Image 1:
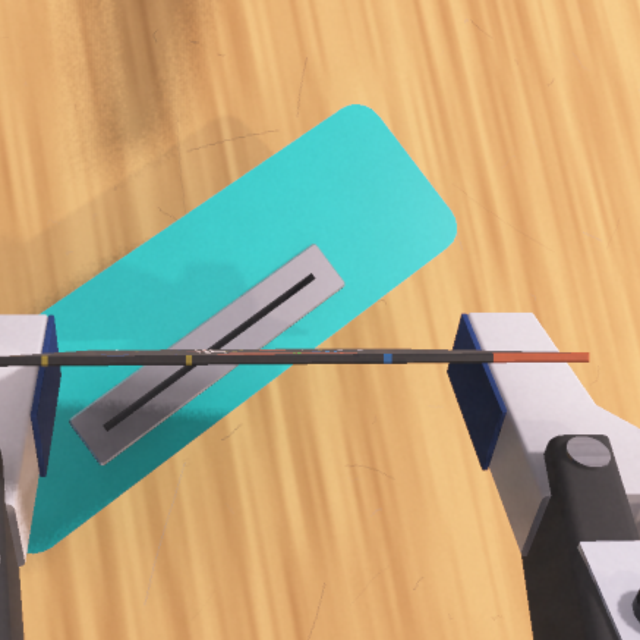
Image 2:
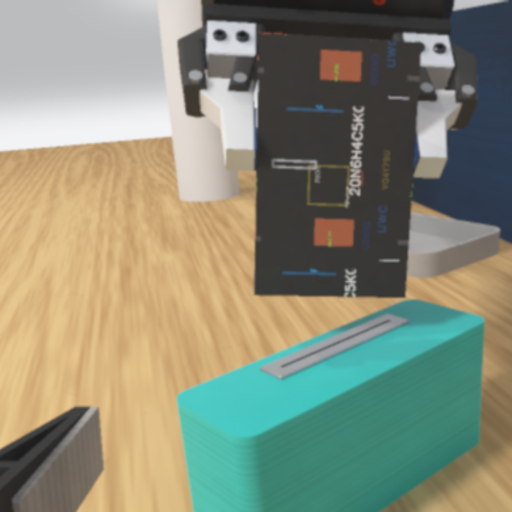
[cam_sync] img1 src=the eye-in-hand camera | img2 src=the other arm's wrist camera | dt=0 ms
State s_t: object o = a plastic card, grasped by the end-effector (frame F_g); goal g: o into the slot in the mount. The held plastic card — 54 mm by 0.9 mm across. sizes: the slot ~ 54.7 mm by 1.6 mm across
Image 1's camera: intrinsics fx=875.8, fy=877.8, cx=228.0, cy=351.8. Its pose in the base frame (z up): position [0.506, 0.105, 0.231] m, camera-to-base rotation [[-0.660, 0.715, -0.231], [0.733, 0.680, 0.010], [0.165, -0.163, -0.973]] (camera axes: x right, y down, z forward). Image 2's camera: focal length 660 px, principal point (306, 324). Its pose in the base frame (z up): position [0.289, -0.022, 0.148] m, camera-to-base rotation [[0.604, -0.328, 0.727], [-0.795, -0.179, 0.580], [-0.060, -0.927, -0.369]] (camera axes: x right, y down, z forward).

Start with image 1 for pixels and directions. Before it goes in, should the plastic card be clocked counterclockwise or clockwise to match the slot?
counterclockwise
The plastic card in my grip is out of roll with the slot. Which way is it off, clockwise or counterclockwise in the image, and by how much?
Clockwise, by 36°.
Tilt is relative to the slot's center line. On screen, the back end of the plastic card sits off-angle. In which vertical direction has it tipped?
Down
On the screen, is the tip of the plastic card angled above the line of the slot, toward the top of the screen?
Yes
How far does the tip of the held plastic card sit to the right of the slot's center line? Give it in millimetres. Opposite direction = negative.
2.1
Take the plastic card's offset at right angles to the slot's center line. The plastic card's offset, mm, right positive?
2.1 mm
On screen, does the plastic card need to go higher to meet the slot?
Yes
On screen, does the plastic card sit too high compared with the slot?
No
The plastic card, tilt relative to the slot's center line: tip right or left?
Right
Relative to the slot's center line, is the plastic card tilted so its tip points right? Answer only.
Yes
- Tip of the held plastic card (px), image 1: (236, 351)
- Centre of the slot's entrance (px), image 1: (212, 349)
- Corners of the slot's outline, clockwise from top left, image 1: (105, 423), (308, 274), (313, 280), (110, 429)
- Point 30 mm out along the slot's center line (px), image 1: (238, 320)
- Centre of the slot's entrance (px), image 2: (339, 342)
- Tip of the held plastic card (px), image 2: (330, 296)
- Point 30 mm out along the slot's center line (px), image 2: (335, 261)
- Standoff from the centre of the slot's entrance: 16.3 mm
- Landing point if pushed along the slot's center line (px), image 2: (332, 339)
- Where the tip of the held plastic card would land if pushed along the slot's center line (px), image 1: (222, 364)
